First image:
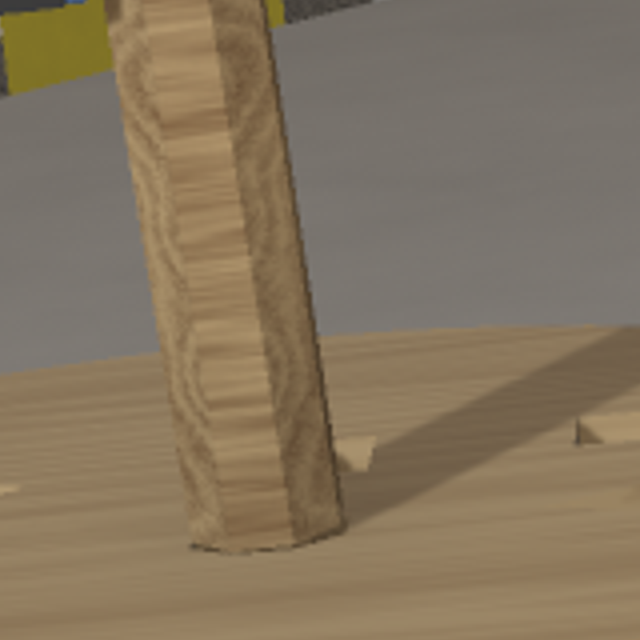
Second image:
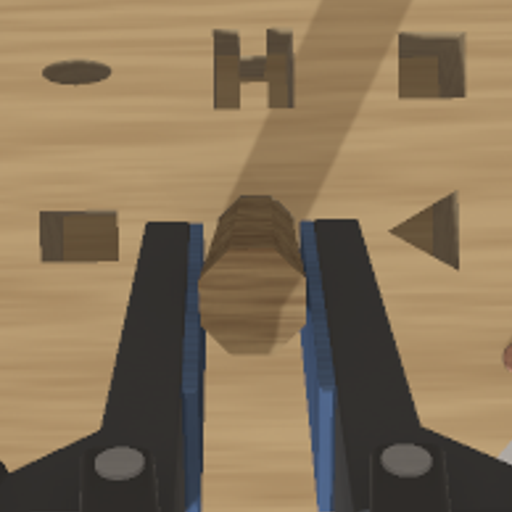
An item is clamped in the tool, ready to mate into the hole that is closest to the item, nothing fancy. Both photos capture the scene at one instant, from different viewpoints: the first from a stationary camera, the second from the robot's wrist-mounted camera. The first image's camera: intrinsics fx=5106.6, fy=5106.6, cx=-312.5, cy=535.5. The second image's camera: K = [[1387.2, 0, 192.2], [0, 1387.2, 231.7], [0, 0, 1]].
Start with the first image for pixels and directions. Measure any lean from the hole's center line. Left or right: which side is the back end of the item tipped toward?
Left
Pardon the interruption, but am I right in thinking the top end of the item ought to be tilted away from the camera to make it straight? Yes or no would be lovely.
Yes
